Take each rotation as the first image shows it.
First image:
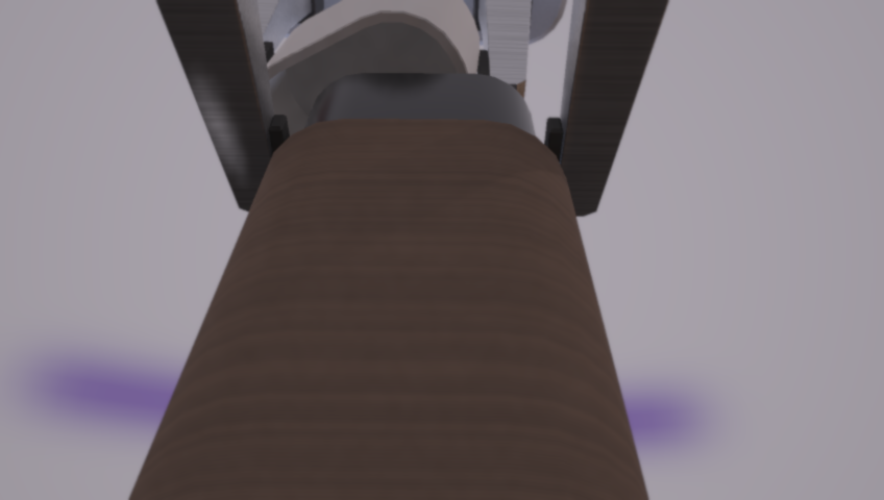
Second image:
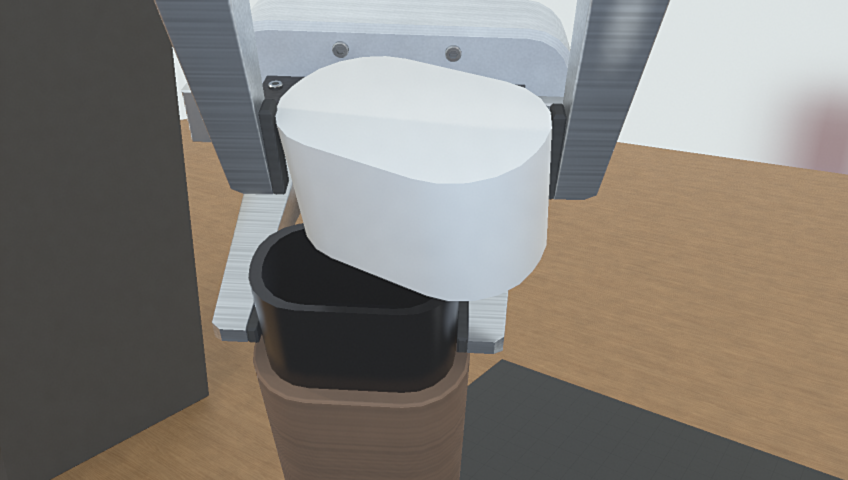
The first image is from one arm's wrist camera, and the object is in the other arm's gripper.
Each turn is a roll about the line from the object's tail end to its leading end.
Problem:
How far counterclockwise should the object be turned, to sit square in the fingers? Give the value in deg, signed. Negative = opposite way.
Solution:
-30
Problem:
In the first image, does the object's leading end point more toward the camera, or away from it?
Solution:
Toward
